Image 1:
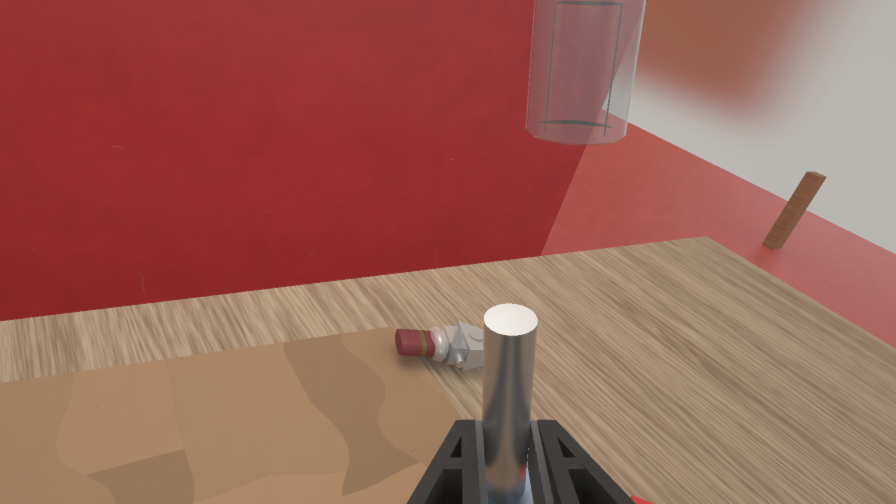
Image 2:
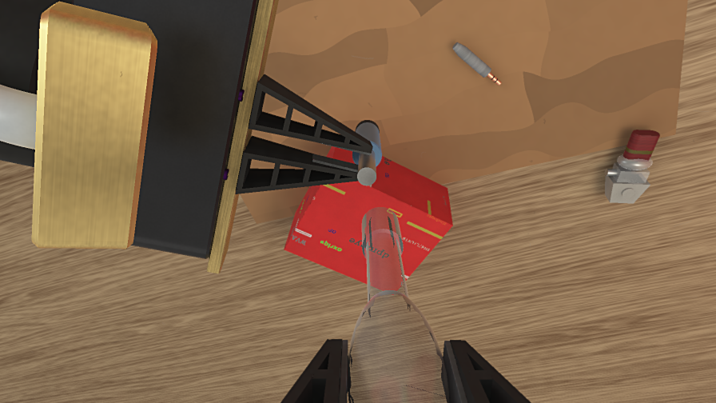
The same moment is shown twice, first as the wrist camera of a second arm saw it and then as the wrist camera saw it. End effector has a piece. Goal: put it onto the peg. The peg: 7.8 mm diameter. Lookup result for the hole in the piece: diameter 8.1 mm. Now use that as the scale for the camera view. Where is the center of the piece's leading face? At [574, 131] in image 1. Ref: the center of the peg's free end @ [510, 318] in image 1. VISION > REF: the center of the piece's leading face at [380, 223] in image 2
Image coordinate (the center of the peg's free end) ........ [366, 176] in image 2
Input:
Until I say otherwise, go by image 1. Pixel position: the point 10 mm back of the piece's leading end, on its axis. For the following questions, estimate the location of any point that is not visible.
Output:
[583, 54]

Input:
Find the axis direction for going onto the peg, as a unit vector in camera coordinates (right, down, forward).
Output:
[0.01, 0.88, 0.48]

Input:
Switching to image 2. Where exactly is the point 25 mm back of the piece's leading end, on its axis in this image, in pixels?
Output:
[383, 256]

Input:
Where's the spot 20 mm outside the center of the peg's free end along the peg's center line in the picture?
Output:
[366, 192]

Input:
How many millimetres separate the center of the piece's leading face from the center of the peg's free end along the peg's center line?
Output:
26 mm

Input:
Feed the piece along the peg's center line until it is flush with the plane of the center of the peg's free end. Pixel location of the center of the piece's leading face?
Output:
[378, 200]

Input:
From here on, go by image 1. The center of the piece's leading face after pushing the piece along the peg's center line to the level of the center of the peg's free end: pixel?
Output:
[559, 290]

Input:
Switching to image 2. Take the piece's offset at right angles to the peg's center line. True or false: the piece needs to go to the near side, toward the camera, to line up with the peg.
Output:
True

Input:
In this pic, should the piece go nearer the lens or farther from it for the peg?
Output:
Nearer

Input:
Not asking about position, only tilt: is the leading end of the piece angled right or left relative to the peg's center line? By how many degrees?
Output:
1 degree left

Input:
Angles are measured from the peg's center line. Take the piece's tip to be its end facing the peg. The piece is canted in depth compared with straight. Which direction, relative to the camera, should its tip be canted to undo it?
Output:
Away from the camera

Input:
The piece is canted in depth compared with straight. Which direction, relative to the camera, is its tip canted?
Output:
Toward the camera

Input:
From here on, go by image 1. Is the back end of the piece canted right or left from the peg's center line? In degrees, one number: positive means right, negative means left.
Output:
1
